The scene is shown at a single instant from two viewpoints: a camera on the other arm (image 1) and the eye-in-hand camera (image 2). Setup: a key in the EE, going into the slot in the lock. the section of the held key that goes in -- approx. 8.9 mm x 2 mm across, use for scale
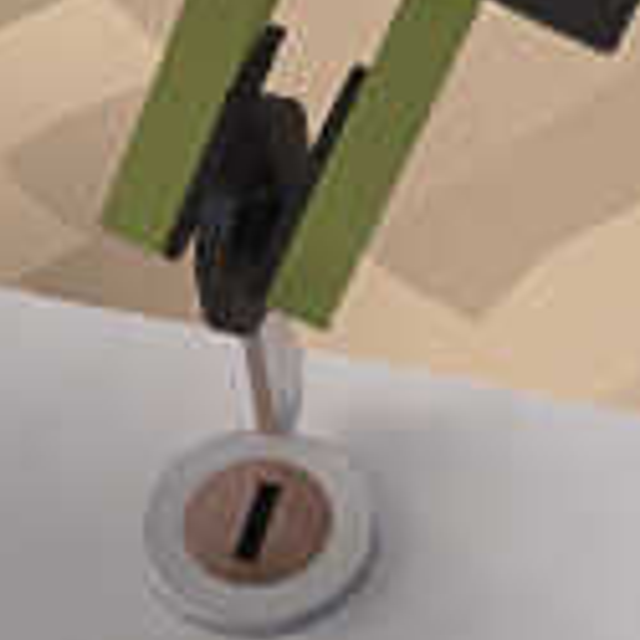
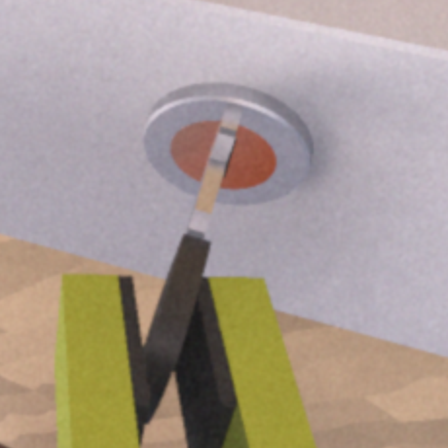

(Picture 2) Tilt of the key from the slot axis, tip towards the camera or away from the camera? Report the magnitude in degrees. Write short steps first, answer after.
Tip at (232, 111)
30 mm back along its center line: (171, 310)
If it were straight, that would be at (171, 311)
The difference has a component of 0.3 px towards the camera
At about 3.97 px/mm, that's 0.3 / 3.97 = 0.1 mm
Its tail end leans asin(0.1 / 30) = 0° that way
=> 0 degrees

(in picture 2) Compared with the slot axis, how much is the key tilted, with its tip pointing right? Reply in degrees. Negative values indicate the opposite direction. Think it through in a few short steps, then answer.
Tip at (232, 111)
30 mm back along its center line: (171, 310)
If it were straight, that would be at (171, 311)
The difference has a component of 0.5 px left
At about 8.93 px/mm, that's 0.5 / 8.93 = 0.1 mm
Its tail end leans asin(0.1 / 30) = 0° that way
=> 0

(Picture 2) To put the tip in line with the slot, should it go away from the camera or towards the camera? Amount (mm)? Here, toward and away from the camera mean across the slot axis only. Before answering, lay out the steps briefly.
Picture 2: tip at (232, 111), slot at (222, 156)
Picture 1: tip at (287, 418), slot at (257, 522)
Let g be the gap along the axis, d the offset away from picture 2's camera, and s the offset to the right in picture 2
s ≈ -0.4 mm
In picture 2 it looks -5.8 mm out along the axis: 0.79 g + 0.61 d = -5.8
In picture 1 it looks 9.7 mm out along the axis: 0.53 g - 0.76 d - 0.38 s = 9.7
Solving: g = 1.5 mm, d = -11.5 mm
=> 11.5 mm away

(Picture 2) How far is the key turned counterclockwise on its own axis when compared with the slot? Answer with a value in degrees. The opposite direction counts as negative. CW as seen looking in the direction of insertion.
-4
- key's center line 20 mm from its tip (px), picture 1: (268, 299)
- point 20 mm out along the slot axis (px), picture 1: (236, 408)
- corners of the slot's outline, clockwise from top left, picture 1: (259, 480), (283, 485), (255, 564), (231, 559)
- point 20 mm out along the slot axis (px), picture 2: (186, 275)
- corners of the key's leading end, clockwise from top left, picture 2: (227, 102), (242, 106), (237, 119), (222, 115)
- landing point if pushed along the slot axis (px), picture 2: (235, 102)
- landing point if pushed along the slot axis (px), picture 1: (288, 427)

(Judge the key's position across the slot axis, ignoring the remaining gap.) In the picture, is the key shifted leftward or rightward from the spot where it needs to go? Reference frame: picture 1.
It's shifted rightward.

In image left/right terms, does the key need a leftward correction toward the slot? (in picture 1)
Yes
